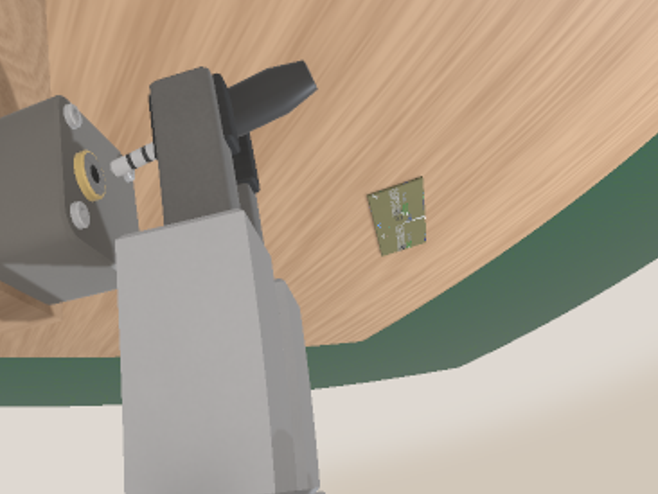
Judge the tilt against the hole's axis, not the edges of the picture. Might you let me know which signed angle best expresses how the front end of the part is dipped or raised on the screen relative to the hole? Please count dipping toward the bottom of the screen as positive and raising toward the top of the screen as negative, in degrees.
+6°
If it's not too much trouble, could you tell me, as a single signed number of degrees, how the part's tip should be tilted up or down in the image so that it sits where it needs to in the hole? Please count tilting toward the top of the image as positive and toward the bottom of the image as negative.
+6°
